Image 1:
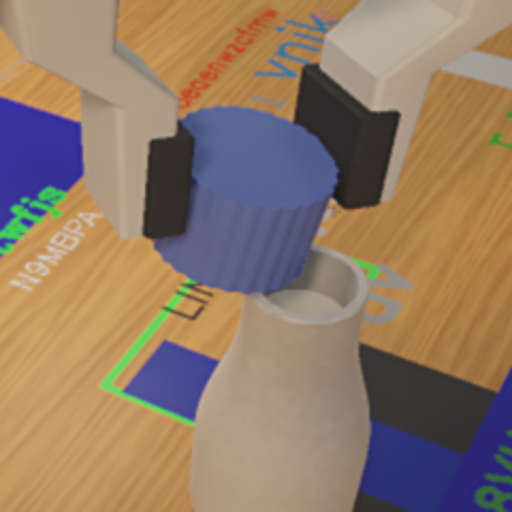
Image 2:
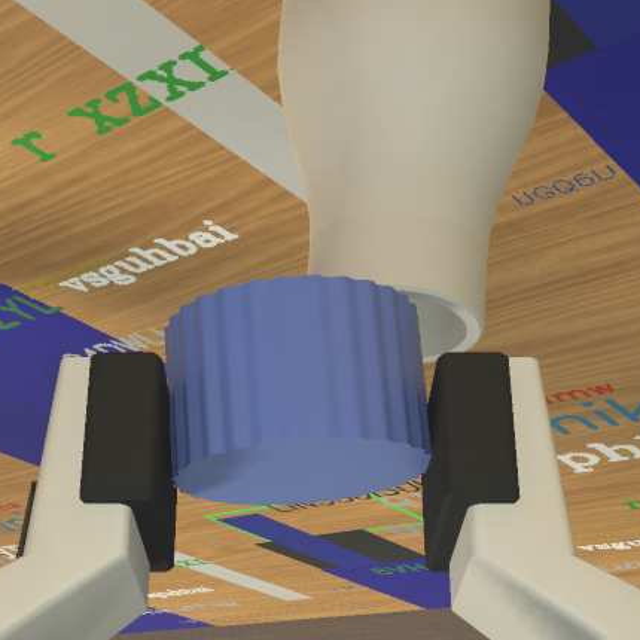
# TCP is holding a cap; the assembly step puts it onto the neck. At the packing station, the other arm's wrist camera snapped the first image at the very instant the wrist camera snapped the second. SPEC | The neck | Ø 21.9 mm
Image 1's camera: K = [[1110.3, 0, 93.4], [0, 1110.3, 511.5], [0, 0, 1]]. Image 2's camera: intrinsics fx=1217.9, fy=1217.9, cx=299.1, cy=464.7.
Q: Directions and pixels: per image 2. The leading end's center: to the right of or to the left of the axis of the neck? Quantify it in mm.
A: Left, 11.8 mm
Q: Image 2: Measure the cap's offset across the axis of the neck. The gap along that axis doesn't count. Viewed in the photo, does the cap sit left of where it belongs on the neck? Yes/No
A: Yes
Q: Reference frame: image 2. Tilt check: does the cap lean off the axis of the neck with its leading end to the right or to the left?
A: Left
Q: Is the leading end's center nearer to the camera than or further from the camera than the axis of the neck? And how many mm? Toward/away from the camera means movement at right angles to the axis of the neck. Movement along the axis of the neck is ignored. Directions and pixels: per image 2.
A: Nearer, 9.4 mm
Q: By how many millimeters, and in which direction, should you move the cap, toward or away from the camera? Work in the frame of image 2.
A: 9.4 mm away from the camera
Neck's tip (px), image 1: (307, 281)
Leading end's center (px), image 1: (226, 240)
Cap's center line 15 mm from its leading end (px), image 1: (250, 166)
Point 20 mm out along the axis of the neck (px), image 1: (324, 183)
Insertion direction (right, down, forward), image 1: [0.01, 0.63, 0.78]
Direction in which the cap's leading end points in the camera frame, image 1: [-0.16, 0.62, 0.77]
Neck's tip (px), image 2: (392, 329)
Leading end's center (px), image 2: (291, 327)
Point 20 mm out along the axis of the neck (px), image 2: (381, 486)
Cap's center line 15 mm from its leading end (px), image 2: (301, 455)
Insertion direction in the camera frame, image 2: [0.09, -0.95, 0.31]
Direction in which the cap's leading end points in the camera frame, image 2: [-0.08, -0.96, 0.26]
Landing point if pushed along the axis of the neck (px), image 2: (295, 286)
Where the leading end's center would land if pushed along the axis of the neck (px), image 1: (224, 263)
